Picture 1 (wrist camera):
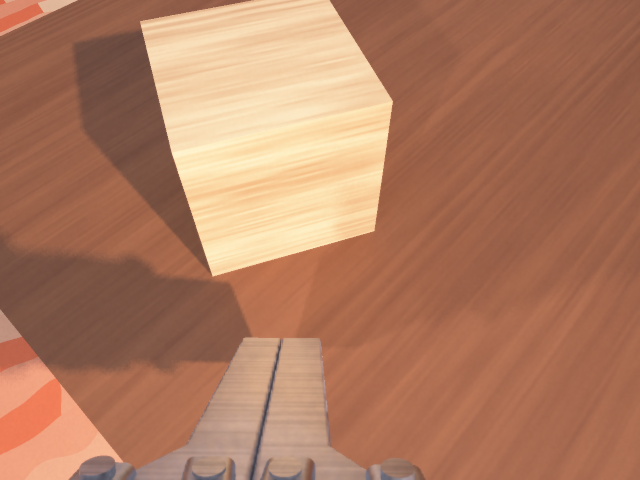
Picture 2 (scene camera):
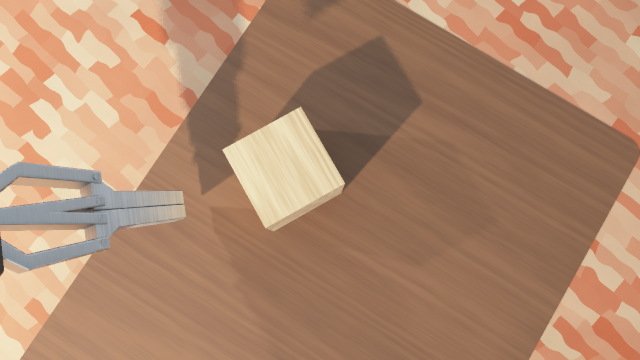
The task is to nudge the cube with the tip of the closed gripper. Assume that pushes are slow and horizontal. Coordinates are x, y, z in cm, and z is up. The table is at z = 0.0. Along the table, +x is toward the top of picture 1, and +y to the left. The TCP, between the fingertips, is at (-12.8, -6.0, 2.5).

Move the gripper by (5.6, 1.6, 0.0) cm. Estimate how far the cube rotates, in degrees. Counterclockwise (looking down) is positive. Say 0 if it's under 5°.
-16

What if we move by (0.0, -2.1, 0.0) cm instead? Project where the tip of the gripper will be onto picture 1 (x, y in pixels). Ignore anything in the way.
(367, 373)

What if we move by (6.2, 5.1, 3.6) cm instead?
(86, 93)

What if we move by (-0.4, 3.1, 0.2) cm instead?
(149, 387)

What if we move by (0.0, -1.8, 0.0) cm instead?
(356, 373)

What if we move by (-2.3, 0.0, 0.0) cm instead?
(277, 473)

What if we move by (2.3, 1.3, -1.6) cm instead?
(244, 319)
